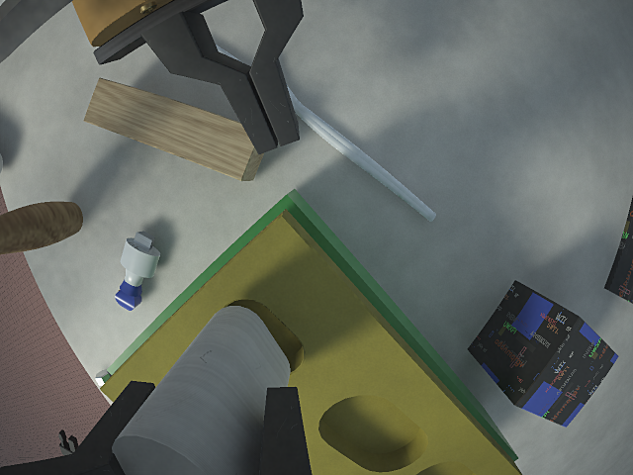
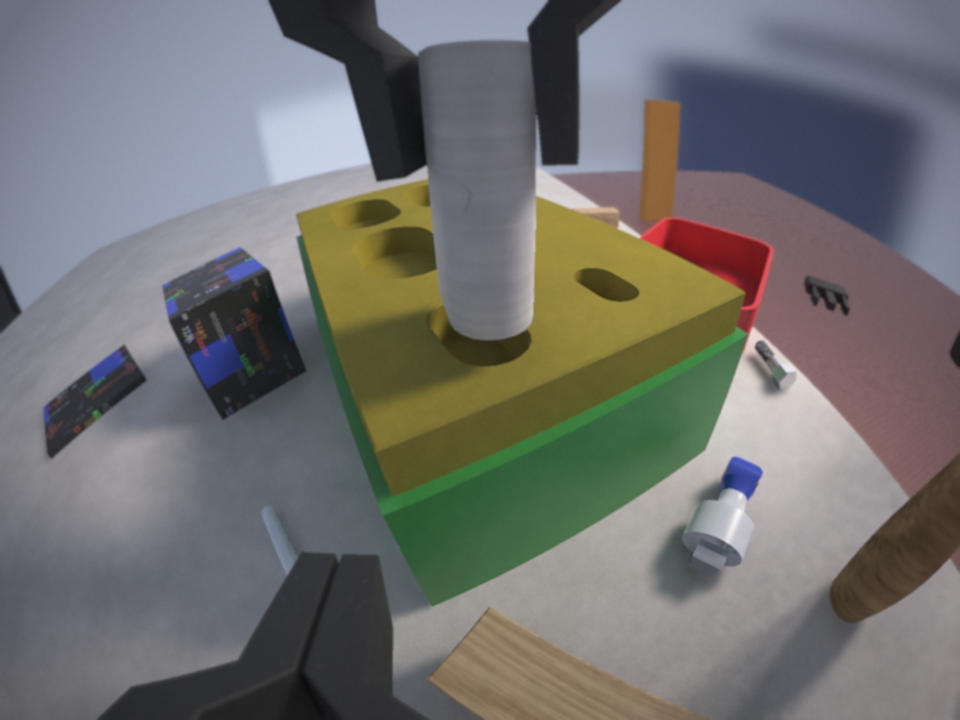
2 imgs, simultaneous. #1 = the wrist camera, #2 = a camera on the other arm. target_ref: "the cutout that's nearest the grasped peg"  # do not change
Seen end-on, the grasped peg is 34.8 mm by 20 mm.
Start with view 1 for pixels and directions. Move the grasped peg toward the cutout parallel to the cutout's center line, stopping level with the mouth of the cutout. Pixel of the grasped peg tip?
[253, 338]

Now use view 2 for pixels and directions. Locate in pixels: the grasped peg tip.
[483, 300]

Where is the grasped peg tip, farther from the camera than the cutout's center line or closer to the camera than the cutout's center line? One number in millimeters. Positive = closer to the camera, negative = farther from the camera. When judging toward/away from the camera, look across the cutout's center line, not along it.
1.4

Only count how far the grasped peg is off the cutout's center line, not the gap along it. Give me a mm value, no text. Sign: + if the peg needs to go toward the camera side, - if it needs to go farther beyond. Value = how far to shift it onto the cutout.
-1.4

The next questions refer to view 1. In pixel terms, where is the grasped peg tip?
[249, 350]

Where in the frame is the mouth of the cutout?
[261, 340]

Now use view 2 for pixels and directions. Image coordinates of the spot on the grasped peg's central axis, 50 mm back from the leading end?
[473, 96]

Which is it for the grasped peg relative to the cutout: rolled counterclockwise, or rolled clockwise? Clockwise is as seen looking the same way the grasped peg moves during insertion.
Clockwise

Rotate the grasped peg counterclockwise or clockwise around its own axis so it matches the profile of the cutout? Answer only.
Counterclockwise

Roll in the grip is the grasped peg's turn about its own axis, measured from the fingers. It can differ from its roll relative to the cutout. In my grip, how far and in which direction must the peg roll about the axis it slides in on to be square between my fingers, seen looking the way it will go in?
27° clockwise

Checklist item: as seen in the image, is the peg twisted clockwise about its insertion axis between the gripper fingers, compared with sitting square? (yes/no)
No

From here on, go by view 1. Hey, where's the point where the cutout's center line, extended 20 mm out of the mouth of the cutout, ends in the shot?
[252, 371]

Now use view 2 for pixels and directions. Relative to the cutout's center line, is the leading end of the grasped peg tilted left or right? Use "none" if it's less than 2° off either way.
Left

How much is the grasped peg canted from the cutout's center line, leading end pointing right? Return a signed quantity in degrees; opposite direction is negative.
-2

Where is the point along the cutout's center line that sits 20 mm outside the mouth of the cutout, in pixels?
[468, 258]

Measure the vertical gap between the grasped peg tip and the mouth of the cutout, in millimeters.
8.6 mm

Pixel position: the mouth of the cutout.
[476, 326]

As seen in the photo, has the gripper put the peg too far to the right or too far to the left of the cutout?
It has put it too far to the right.

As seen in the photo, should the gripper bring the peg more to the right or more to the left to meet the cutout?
It should bring it more to the left.

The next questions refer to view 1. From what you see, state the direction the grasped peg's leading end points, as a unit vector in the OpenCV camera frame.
[0.03, -0.17, 0.99]

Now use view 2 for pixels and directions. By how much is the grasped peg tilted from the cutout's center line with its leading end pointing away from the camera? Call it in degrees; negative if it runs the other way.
2

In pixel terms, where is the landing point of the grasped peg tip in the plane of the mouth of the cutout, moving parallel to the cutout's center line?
[485, 328]

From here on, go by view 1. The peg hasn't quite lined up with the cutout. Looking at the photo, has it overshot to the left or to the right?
It has overshot to the left.
